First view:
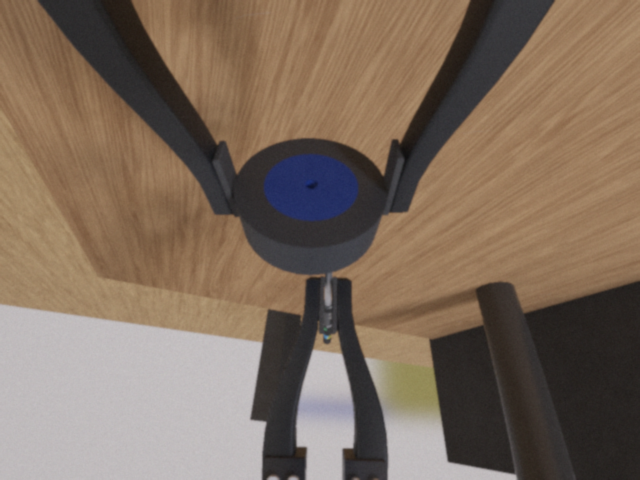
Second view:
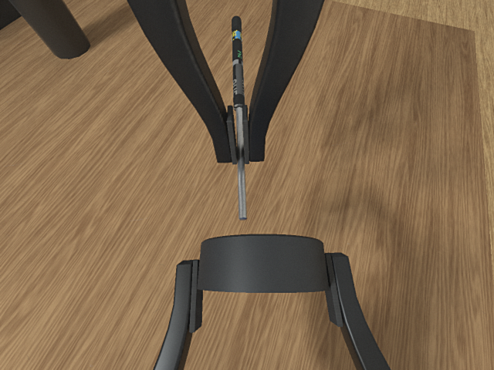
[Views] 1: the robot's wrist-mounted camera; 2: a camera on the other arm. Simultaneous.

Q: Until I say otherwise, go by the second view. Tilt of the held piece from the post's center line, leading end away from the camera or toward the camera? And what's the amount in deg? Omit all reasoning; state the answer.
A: Away, 0.1°
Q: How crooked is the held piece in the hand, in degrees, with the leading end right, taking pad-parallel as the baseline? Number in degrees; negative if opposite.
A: 2.8
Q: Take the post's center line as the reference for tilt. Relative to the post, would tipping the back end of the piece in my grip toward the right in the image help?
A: Yes
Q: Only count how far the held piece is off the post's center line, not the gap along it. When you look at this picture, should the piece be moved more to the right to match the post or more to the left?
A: left
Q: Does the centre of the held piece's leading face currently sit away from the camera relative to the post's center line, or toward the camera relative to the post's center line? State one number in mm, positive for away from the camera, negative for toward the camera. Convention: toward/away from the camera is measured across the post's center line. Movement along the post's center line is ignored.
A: 7
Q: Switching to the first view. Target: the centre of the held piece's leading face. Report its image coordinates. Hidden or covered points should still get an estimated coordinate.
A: x=310, y=217
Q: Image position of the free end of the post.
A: x=329, y=244
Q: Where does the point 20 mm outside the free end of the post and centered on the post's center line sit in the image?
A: x=330, y=215
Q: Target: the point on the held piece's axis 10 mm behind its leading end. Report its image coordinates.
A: x=311, y=201
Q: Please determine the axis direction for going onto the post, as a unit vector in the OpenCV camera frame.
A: [0.00, 0.58, 0.81]
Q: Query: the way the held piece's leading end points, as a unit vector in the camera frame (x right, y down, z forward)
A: [-0.05, 0.58, 0.81]
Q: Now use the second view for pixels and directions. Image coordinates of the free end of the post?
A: x=242, y=219
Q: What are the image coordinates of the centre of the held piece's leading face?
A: x=261, y=243
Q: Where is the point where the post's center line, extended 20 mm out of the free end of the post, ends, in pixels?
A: x=244, y=264
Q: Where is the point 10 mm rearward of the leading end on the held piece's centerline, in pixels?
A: x=261, y=265
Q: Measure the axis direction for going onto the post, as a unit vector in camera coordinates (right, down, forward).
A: [-0.04, -0.92, 0.39]
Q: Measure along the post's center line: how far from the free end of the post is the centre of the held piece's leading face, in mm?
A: 11 mm
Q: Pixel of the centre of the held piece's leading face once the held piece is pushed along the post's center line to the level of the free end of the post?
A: x=260, y=222
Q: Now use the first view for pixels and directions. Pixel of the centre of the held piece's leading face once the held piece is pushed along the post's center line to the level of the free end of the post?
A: x=311, y=231
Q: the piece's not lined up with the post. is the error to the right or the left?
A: to the left
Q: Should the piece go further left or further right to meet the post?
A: right
